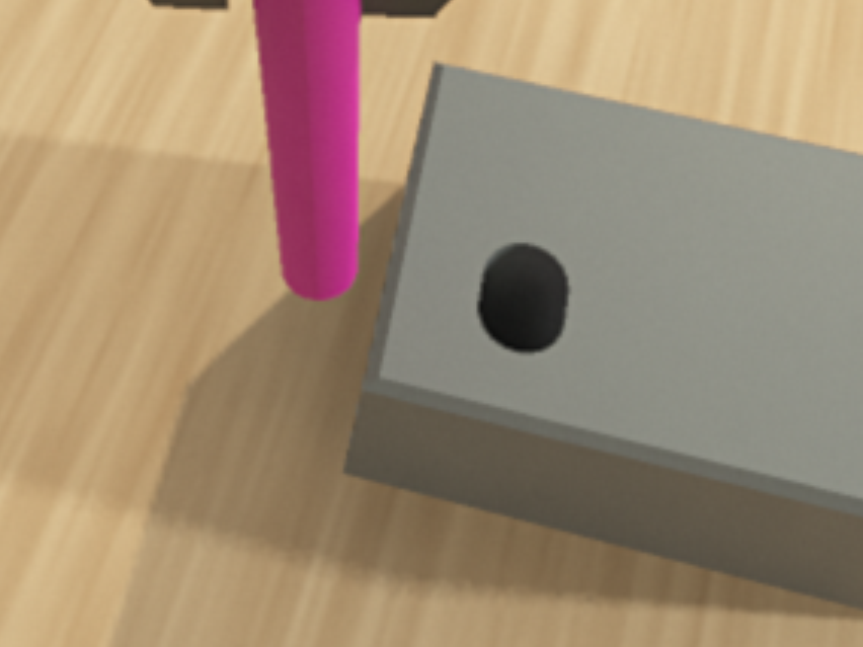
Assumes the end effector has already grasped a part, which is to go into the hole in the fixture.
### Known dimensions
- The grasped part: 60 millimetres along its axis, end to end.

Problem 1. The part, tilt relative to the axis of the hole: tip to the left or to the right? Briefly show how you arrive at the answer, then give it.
Tip at (319, 249)
30 mm back along its center line: (309, 29)
If it were straight, that would be at (345, 35)
The difference has a component of 36.0 px to the left
At about 16.9 px/mm, that's 36.0 / 16.9 = 2.1 mm
Its top leans asin(2.1 / 30) = 4° that way, so its tip points to the right
Answer: Right
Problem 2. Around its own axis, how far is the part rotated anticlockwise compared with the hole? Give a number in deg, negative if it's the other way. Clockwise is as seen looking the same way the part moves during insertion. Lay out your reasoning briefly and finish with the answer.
Across its tip, its midline runs from (281, 249) to (357, 250)
Matched to the hole, that would run from (282, 242) to (356, 257)
So it's rolled about 12° anticlockwise
Answer: 12
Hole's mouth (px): (523, 297)
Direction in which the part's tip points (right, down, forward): [0.06, 0.56, 0.82]
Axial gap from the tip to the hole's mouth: 6.2 mm
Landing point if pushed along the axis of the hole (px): (315, 280)
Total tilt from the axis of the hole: 4°
